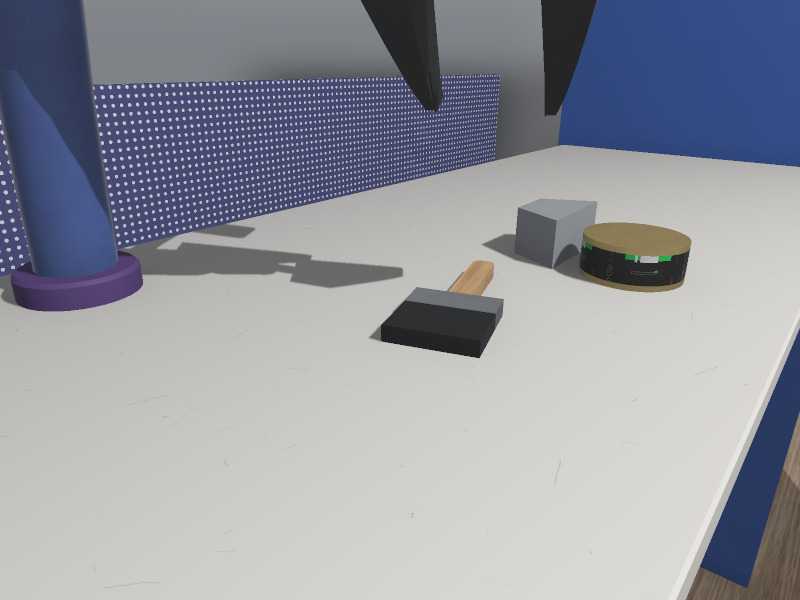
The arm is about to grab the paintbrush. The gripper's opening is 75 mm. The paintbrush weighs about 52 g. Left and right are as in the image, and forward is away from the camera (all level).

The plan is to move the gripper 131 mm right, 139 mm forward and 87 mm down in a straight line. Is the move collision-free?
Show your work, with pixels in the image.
Path of the gripper's tip: (491, 106) to (603, 192)
Height above the table: 141 mm to 54 mm
Nothing is in the way.
Answer: Yes
